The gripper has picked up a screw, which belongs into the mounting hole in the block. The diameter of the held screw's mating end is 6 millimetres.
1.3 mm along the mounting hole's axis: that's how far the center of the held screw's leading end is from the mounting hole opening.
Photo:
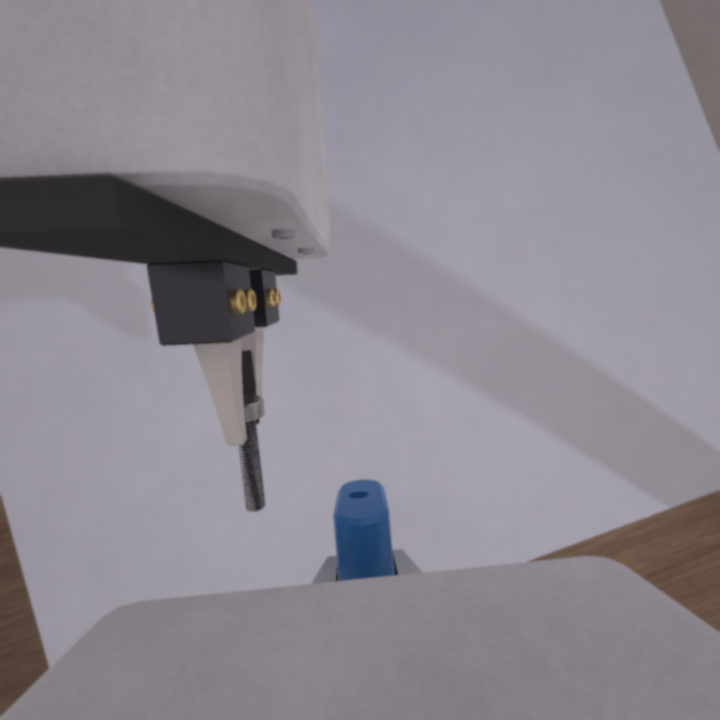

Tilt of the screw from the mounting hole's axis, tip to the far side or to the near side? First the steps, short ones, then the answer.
If it were straight, the screw would be seen about 72° from end-on
It's seen about 57° from end-on
Its back end leans 72 - 57 = 15° to the near side, so its tip points to the far side
Answer: Far side
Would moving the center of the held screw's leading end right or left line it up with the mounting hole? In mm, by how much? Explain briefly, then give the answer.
Tip at (255, 506), mounting hole at (358, 494)
Gap along the axis ≈ 1.3 mm
Pushed straight in, it lands at (256, 510)
Its miss has a component of 103.4 px left
Scale that way ≈ 3.17 px/mm
Offset = 103.4 / 3.17 = 32.6 mm
Answer: Right, 32.6 mm
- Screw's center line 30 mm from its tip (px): (245, 415)
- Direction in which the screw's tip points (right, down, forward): [0.04, 0.98, 0.21]
